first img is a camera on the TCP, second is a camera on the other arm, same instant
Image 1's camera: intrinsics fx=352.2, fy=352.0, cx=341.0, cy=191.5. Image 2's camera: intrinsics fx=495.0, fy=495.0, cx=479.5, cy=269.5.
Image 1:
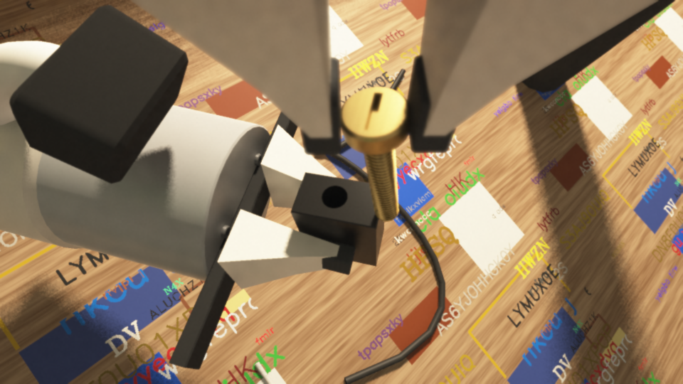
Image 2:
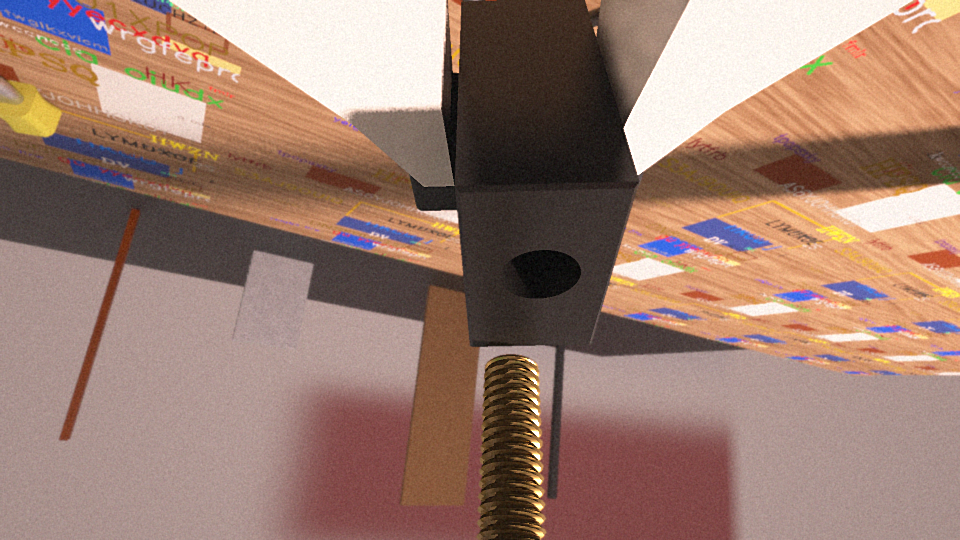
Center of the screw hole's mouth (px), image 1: (334, 196)
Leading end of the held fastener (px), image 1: (386, 211)
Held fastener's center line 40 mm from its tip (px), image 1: (377, 138)
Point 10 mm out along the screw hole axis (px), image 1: (331, 181)
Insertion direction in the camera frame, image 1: [0.08, 0.51, 0.86]
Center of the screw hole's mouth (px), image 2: (540, 275)
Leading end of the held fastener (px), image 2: (511, 367)
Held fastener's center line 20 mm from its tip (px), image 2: (511, 518)
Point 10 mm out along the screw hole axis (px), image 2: (548, 353)
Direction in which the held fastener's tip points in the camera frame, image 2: [0.04, -0.74, 0.67]
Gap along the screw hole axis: 1.9 mm
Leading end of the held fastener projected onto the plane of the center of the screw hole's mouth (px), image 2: (510, 355)
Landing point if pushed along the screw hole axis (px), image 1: (386, 214)
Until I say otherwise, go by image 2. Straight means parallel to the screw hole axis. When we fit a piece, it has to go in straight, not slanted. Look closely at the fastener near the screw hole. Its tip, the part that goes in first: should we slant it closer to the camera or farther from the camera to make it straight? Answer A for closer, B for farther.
A
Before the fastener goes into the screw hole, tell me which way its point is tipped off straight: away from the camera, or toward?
Away
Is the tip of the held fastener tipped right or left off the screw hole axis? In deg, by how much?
Right, 2°
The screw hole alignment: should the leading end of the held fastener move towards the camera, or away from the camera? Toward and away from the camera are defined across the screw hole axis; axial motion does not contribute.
Towards
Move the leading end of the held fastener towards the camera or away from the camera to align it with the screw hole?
Towards
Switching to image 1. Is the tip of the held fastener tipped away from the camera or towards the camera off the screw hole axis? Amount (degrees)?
Away, 1°
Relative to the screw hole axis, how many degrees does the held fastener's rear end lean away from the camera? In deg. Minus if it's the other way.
-1
